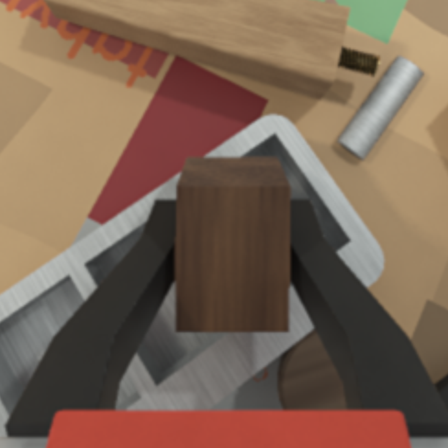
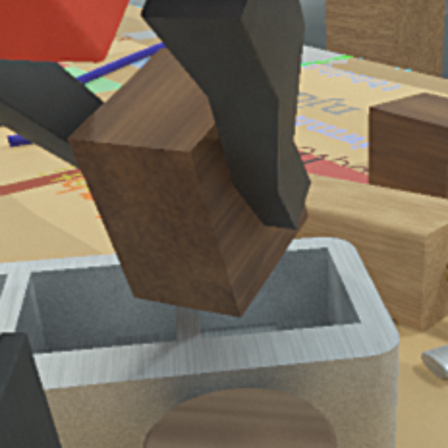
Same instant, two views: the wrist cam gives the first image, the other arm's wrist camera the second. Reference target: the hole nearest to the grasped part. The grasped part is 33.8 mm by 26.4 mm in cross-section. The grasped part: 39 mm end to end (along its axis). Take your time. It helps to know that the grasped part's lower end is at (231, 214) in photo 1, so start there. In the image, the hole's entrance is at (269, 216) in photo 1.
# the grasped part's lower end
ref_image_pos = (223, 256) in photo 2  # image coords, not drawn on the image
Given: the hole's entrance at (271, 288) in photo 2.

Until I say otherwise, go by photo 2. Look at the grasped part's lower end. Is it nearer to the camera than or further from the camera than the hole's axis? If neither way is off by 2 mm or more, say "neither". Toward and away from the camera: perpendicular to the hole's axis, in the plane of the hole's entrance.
further
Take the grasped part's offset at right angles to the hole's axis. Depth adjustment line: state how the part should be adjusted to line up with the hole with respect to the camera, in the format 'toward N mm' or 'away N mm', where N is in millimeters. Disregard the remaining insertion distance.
toward 6.1 mm
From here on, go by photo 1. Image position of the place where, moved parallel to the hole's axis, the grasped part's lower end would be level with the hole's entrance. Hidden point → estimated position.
(231, 215)
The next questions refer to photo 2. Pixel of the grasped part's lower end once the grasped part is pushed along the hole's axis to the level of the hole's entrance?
(225, 278)
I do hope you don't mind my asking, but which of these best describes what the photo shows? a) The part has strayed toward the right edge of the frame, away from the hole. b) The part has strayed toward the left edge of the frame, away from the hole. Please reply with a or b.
b
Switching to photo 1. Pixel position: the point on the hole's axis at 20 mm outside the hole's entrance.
(276, 213)
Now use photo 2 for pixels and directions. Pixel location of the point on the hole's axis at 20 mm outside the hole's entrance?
(266, 200)
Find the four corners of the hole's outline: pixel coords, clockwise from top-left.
(193, 258), (327, 247), (361, 323), (202, 338)
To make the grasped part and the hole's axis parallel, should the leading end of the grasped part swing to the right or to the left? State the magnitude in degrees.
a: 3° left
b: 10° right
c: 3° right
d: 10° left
d
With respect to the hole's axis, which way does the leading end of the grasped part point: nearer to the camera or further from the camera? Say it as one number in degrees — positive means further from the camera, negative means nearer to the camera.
14
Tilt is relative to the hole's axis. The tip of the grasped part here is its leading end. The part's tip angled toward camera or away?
away
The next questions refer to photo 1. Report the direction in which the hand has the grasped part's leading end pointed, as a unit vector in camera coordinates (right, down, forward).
[-0.01, -0.01, 1.00]
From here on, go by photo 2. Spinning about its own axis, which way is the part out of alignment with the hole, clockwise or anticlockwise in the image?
It's out clockwise.
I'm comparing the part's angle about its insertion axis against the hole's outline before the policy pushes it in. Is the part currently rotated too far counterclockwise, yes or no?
No.
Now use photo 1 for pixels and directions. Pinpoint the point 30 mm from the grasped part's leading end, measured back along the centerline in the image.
(232, 246)
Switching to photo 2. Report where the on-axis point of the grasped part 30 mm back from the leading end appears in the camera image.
(186, 137)
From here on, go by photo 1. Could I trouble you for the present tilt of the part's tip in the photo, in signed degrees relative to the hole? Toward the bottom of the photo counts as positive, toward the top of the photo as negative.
-17°
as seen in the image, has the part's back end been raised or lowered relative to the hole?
it's been lowered.
